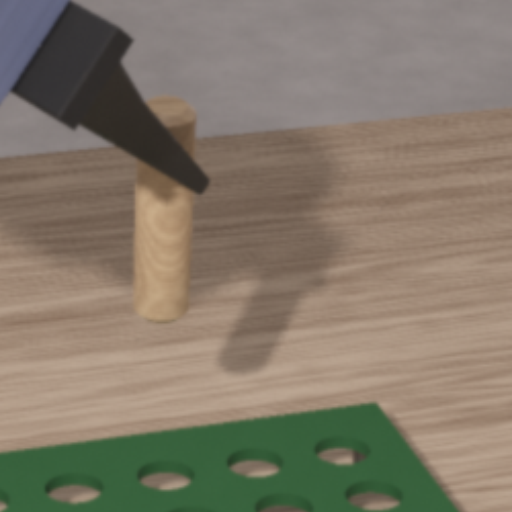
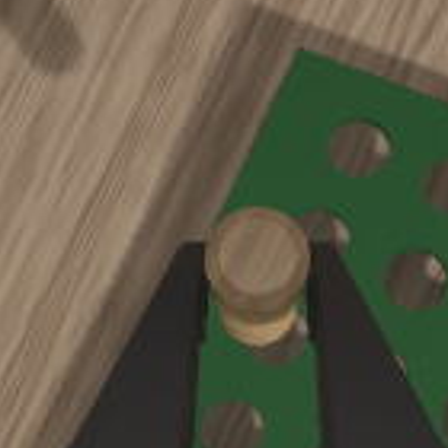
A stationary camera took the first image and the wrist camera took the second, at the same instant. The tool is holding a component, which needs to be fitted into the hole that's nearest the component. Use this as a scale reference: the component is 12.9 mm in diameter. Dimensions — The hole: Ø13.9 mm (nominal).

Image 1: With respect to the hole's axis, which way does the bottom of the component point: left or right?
left
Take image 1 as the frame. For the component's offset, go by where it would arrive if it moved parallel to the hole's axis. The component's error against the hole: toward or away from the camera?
Toward
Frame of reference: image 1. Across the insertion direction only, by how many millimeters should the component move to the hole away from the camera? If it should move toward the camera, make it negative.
+1.2 mm
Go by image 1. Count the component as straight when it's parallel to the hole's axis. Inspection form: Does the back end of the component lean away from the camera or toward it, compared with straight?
The back end leans 5° toward the camera.
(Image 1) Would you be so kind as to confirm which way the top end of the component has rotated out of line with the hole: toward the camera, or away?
Toward
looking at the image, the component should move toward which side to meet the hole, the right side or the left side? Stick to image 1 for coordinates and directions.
the right side
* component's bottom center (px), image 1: [160, 313]
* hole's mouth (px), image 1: [165, 474]
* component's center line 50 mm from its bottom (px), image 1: [166, 116]
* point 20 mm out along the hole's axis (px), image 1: [165, 401]
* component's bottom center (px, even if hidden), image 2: [257, 308]
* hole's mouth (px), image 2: [274, 333]
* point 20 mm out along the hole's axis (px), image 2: [267, 319]
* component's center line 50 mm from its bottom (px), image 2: [257, 259]
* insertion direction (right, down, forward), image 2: [0.09, 0.25, 0.96]
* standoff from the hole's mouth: 43.9 mm
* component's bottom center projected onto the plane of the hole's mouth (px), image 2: [276, 340]
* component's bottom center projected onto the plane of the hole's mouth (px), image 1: [161, 477]
